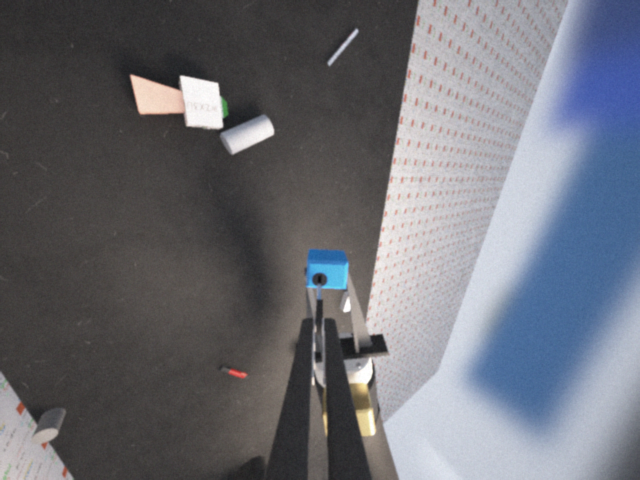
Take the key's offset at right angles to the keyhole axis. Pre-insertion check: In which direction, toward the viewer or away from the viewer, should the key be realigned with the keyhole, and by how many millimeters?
Toward the viewer, 3.5 mm
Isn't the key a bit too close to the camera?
No
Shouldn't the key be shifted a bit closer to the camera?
Yes
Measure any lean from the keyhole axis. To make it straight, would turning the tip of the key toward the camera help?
No
